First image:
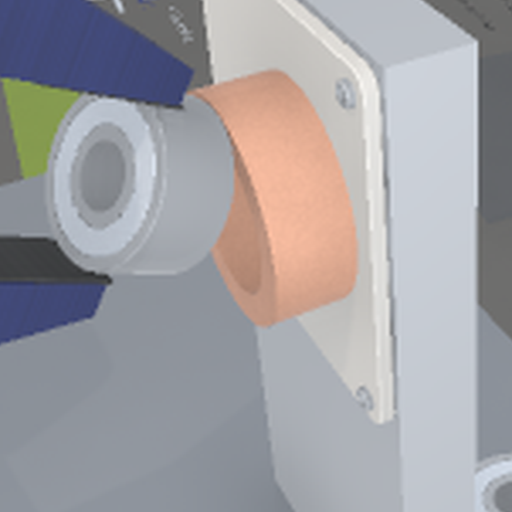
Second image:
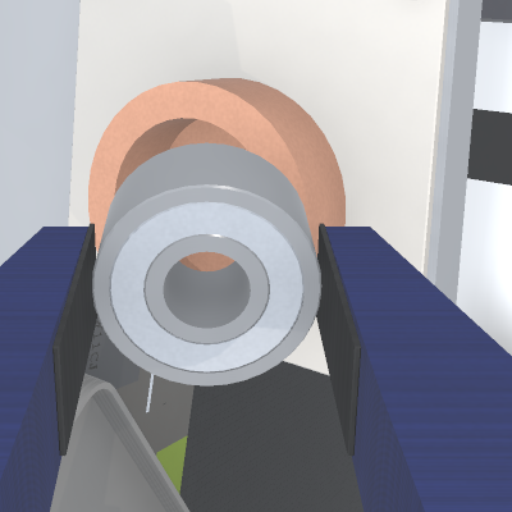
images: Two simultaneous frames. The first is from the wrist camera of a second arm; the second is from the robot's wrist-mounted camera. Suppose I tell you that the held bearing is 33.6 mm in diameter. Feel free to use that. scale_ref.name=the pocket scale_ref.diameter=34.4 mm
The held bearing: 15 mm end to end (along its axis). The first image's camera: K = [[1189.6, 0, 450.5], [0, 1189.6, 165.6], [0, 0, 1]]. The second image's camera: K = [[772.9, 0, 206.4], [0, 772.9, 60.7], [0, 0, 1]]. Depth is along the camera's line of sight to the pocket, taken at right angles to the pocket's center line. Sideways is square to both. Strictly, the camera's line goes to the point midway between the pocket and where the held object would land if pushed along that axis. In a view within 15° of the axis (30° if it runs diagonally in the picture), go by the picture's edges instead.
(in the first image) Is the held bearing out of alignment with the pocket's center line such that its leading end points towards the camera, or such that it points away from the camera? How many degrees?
Away, 30 deg
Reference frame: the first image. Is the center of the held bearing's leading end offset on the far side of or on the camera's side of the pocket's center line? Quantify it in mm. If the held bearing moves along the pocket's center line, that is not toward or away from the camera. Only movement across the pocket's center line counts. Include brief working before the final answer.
The first image: leading end at (171, 183), pocket at (225, 210)
The second image: leading end at (206, 237), pocket at (188, 212)
Let g be the gap along the axis, d the offset away from the first image's camera, and s the offset downward in the first image
s ≈ -7.8 mm
In the first image it looks 7.9 mm out along the axis: 0.97 g + 0.24 d = 7.9
In the second image it looks 4.8 mm across the axis (down is positive): -0.99 d + 0.15 s = 4.8
Solving: g = 9.6 mm, d = -6.0 mm
So: Camera's side, 6.0 mm
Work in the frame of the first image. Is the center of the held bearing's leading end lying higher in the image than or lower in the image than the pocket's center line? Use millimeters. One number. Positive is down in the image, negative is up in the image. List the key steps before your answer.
Leading end at (171, 183), pocket at (225, 210)
Gap along the axis ≈ 9.7 mm
Pushed straight in, it lands at (220, 168)
Its miss has a component of 41.0 px up in the image
Scale that way ≈ 5.24 px/mm
Offset = 41.0 / 5.24 = 7.8 mm
So: -7.8
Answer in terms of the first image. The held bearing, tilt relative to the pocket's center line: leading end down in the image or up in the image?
Down
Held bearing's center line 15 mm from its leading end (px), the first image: (104, 176)
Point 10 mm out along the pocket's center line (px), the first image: (176, 226)
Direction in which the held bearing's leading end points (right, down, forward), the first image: [0.60, 0.10, 0.80]
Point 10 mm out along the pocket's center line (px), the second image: (157, 223)
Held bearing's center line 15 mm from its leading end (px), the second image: (206, 288)
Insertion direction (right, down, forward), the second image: [0.52, -0.02, 0.85]
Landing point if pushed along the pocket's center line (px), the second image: (235, 225)
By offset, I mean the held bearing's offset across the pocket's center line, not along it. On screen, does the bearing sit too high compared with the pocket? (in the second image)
No
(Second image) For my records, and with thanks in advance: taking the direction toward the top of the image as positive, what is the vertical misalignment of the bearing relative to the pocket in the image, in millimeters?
-5.1 mm
